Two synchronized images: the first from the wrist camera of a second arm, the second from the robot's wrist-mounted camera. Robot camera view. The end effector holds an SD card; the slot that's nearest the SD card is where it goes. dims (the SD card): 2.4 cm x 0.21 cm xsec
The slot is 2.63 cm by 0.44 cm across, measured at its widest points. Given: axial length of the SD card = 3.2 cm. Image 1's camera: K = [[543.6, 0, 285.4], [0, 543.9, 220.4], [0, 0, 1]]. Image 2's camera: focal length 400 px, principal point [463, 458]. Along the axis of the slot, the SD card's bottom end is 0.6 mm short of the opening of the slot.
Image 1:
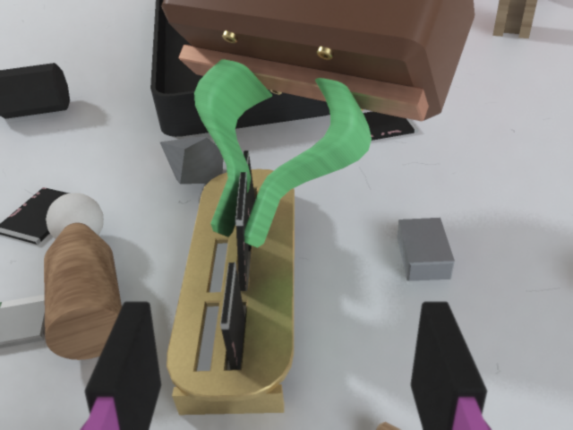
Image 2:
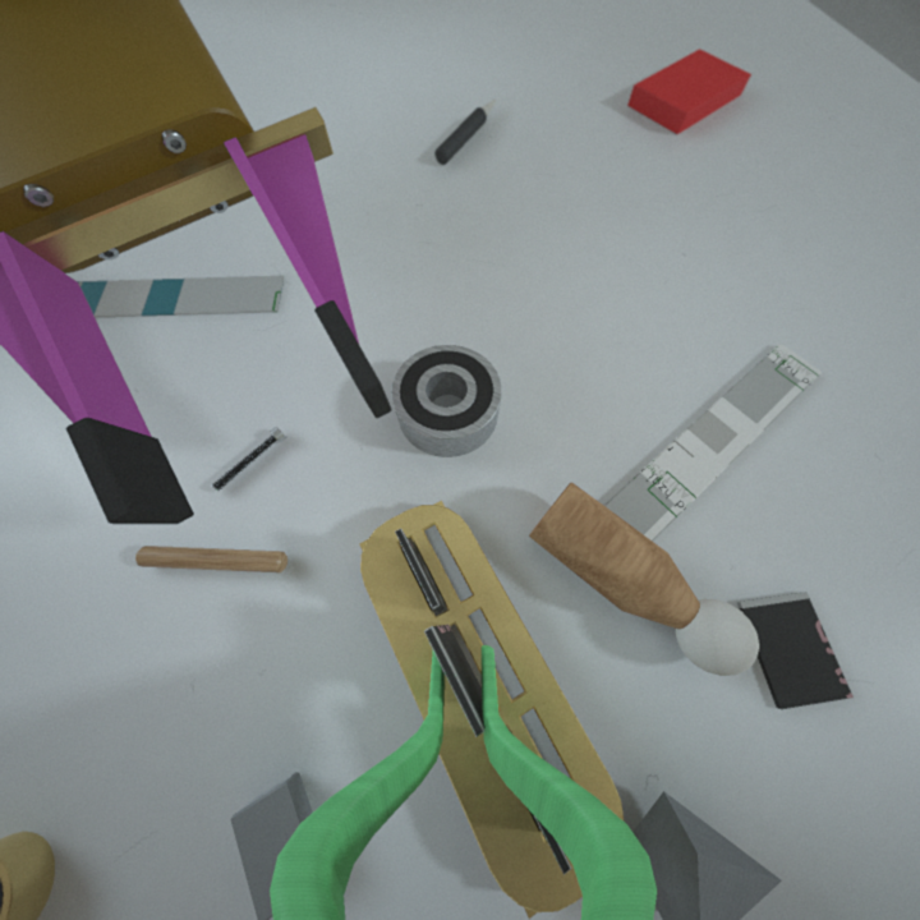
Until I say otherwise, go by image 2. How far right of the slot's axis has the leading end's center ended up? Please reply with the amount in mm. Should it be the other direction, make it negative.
-1.3
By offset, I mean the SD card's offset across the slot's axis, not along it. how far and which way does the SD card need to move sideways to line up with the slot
1.3 mm right
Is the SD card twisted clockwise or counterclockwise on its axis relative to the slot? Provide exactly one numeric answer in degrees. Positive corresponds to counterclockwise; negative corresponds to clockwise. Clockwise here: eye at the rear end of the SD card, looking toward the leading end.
+1
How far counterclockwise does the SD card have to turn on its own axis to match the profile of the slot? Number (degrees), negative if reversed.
-1
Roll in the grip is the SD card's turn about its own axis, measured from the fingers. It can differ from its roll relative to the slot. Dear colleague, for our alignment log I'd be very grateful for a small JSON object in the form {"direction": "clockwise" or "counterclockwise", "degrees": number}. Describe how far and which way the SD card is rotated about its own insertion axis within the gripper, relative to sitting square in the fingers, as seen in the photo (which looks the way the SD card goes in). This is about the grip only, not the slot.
{"direction": "counterclockwise", "degrees": 30}
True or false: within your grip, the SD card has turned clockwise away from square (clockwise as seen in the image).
False
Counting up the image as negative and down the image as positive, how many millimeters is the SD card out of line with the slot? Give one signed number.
-1.4 mm
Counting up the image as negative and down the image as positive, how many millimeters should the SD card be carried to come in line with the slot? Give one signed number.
+1.4 mm
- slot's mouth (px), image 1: [243, 262]
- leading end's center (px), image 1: [244, 265]
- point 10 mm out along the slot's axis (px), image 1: [240, 241]
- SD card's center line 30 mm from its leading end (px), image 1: [241, 199]
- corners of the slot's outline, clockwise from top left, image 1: [240, 237], [252, 237], [247, 290], [234, 290]
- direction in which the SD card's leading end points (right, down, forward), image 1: [-0.02, 0.74, 0.67]
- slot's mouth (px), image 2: [469, 669]
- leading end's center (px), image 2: [465, 663]
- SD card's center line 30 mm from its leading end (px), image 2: [453, 678]
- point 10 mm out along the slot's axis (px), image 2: [470, 672]
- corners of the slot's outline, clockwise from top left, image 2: [442, 630], [454, 623], [498, 709], [485, 718]
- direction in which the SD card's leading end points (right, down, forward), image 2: [0.09, 0.37, 0.93]
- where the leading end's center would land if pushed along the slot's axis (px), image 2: [465, 663]
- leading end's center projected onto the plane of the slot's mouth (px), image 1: [244, 266]
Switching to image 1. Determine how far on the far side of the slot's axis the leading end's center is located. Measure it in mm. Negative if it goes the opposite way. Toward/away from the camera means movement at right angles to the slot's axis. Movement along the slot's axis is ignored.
-1.9
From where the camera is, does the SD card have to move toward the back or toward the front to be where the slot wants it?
back
